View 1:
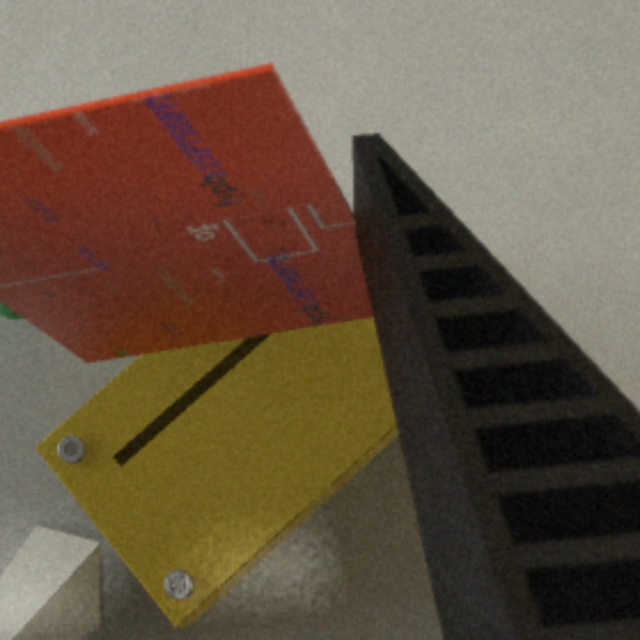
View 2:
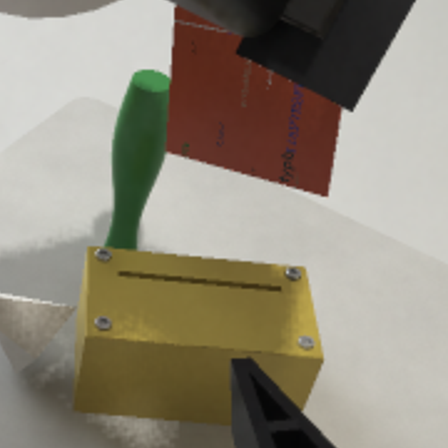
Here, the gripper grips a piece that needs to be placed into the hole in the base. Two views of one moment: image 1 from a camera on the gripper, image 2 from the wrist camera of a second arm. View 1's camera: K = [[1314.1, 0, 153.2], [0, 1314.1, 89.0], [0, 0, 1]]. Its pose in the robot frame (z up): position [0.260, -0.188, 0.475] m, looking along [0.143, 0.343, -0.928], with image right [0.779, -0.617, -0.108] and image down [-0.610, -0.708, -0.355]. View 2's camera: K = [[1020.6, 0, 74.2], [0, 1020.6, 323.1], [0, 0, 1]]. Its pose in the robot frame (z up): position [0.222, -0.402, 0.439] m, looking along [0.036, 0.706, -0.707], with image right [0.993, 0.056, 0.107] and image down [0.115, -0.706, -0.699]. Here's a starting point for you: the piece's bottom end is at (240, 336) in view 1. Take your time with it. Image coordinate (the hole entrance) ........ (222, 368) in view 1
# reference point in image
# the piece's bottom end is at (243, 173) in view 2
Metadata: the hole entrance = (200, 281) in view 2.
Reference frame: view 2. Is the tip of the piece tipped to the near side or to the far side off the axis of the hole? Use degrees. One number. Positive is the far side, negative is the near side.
-11
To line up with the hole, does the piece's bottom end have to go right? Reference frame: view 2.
No
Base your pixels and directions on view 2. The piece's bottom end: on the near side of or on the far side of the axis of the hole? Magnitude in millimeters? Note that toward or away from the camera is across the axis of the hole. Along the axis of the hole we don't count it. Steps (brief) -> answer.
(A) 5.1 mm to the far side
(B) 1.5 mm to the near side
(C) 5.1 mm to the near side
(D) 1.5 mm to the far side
Tip at (243, 173), hole at (200, 281)
Gap along the axis ≈ 50.2 mm
Pushed straight in, it lands at (209, 294)
Its miss has a component of 10.1 px to the near side
Scale that way ≈ 1.98 px/mm
Offset = 10.1 / 1.98 = 5.1 mm
Answer: C
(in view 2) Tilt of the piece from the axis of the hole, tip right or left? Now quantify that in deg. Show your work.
Tip at (243, 173)
30 mm back along its center line: (254, 75)
If it were straight, that would be at (267, 87)
The difference has a component of 15.8 px left
At about 3.59 px/mm, that's 15.8 / 3.59 = 4.4 mm
Its tail end leans asin(4.4 / 30) = 8° that way, so its tip points right
Answer: 8° right
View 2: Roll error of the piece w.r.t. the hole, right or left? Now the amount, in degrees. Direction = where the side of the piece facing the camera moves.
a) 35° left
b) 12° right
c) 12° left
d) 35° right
a
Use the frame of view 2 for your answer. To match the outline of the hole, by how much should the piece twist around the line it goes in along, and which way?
Anticlockwise, 35°.
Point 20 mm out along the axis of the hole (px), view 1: (216, 351)
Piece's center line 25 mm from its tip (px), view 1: (196, 289)
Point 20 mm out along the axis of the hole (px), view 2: (212, 236)
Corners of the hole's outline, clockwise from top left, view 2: (118, 270), (281, 286), (282, 292), (118, 276)
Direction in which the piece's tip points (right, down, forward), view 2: [-0.01, 0.84, 0.54]
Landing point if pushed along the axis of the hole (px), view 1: (252, 381)
